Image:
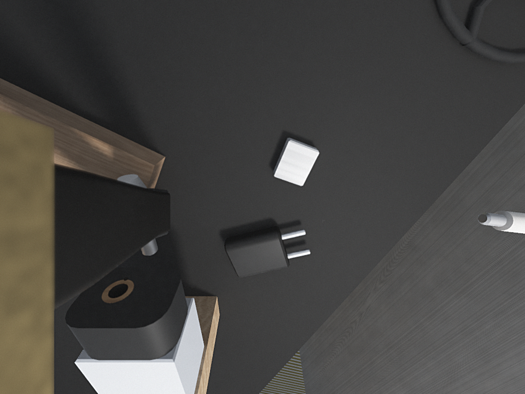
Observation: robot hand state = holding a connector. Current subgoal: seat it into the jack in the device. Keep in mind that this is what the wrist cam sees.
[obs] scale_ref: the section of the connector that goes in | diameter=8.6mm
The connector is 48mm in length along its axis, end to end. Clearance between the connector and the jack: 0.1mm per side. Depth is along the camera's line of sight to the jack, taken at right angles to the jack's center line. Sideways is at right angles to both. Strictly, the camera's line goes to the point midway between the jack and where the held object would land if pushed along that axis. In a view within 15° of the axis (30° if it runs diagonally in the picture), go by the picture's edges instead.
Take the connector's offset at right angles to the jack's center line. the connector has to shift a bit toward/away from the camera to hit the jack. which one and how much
toward, 16.7 mm
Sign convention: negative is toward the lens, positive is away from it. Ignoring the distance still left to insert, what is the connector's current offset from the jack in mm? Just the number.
16.7
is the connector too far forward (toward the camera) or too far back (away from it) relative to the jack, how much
too far back, 16.7 mm
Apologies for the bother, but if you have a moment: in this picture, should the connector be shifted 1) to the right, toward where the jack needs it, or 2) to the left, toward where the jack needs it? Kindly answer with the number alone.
2
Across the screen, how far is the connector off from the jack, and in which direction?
20.2 mm to the right
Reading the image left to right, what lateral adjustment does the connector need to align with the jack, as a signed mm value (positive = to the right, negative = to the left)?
-20.2 mm
